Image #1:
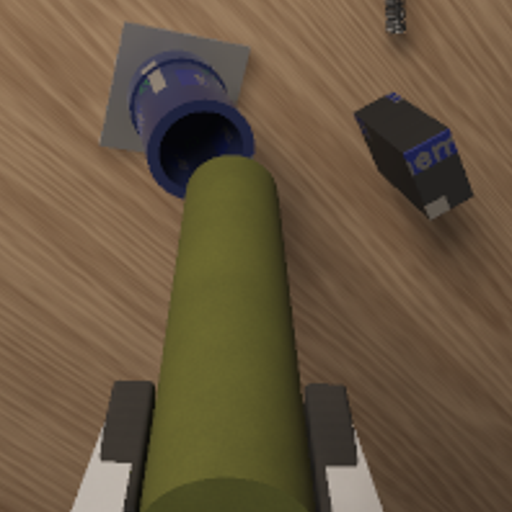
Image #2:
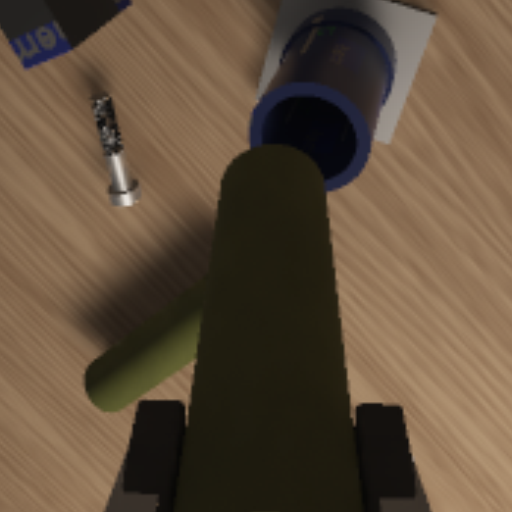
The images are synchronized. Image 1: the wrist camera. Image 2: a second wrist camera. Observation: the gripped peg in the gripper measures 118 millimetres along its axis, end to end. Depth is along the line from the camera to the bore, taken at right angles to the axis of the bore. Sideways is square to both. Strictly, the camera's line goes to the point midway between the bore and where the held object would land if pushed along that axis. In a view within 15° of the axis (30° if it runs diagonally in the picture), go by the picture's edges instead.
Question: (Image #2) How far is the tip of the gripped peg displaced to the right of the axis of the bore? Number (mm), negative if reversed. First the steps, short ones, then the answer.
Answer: Tip at (272, 191), bore at (308, 139)
Gap along the axis ≈ 36.5 mm
Pushed straight in, it lands at (298, 133)
Its miss has a component of 11.6 px left
Scale that way ≈ 3.01 px/mm
Offset = 11.6 / 3.01 = 3.9 mm
=> -3.9
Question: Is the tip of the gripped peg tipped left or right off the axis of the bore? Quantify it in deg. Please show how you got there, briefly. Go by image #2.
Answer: Tip at (272, 191)
50 mm back along its center line: (271, 298)
If it were straight, that would be at (222, 303)
The difference has a component of 42.6 px right
At about 4.33 px/mm, that's 42.6 / 4.33 = 9.8 mm
Its back end leans asin(9.8 / 50) = 11° that way, so its tip points left
=> left, 11°
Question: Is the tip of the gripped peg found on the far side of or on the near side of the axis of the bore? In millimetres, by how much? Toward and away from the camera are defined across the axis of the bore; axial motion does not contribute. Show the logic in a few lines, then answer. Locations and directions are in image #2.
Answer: Image #2: tip at (272, 191), bore at (308, 139)
Image #1: tip at (231, 196), bore at (201, 151)
Let g be the gap along the axis, d the offset away from image #2's camera, and s the offset to the right in image #2
s ≈ -3.8 mm
In image #2 it looks 17.9 mm out along the axis: 0.5 g + 0.86 d + 0.01 s = 17.9
In image #1 it looks 17.8 mm out along the axis: 0.41 g - 0.68 d - 0.61 s = 17.8
Solving: g = 36.8 mm, d = -0.6 mm
=> near side, 0.6 mm
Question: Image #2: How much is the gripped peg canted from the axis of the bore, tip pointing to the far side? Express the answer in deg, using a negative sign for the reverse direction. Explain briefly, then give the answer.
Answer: Tip at (272, 191)
50 mm back along its center line: (271, 298)
If it were straight, that would be at (222, 303)
The difference has a component of 20.2 px to the near side
At about 3.25 px/mm, that's 20.2 / 3.25 = 6.2 mm
Its back end leans asin(6.2 / 50) = 7° that way, so its tip points to the far side
=> 7
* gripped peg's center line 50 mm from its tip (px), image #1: (230, 290)
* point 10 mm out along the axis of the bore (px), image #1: (206, 161)
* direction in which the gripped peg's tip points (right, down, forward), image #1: [0.02, -0.38, 0.92]
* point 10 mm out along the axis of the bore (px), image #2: (302, 153)
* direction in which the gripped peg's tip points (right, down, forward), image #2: [0.02, -0.38, 0.92]
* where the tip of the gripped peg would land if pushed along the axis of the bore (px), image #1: (210, 155)
